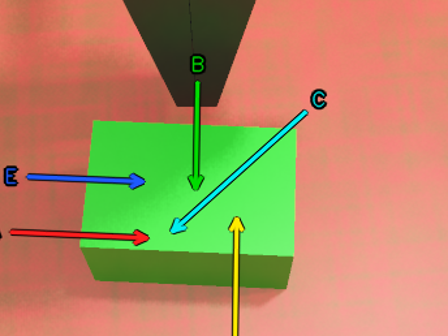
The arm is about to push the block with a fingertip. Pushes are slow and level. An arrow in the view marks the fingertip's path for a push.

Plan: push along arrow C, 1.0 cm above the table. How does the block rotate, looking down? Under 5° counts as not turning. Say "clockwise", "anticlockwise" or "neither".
clockwise
